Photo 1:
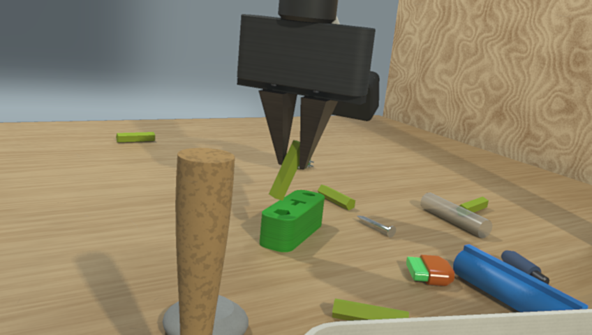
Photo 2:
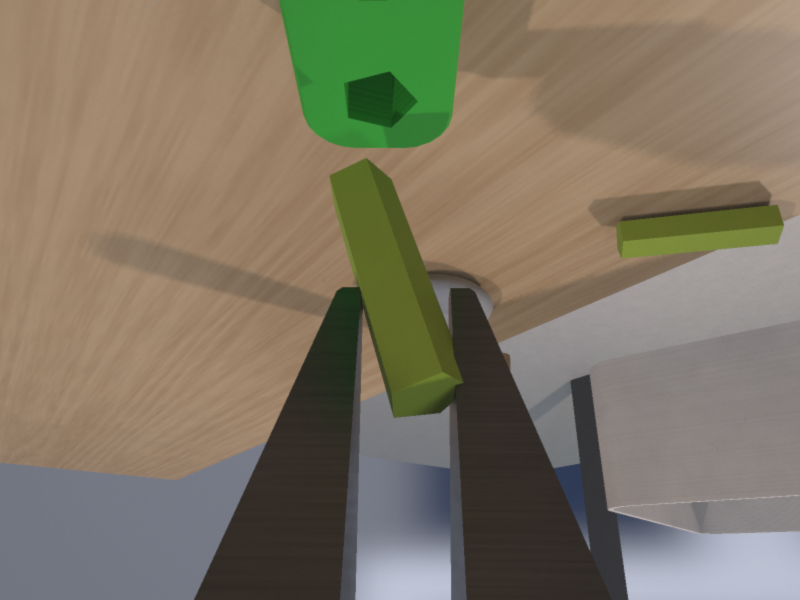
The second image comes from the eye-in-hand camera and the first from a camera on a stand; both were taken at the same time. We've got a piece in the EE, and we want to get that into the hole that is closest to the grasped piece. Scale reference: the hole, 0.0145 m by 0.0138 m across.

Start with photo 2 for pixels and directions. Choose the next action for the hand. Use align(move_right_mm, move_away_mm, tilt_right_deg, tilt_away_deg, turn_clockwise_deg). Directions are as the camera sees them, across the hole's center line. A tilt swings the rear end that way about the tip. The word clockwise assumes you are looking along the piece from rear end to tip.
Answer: align(3.0, -7.6, -14, 13, 0)
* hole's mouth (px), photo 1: (282, 212)
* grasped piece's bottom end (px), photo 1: (275, 196)
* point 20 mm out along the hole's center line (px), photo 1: (284, 188)
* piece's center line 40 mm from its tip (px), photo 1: (296, 151)
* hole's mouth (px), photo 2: (378, 101)
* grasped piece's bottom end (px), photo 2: (358, 185)
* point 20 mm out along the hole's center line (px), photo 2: (375, 186)
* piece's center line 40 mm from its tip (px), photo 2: (414, 356)
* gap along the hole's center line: 14 mm
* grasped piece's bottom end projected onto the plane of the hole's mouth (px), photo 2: (361, 128)
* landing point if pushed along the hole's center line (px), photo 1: (274, 213)
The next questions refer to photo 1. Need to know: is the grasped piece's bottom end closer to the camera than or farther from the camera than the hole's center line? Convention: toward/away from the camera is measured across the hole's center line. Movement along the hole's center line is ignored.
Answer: closer
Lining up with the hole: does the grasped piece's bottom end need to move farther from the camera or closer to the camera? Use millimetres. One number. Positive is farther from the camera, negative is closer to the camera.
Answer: 5
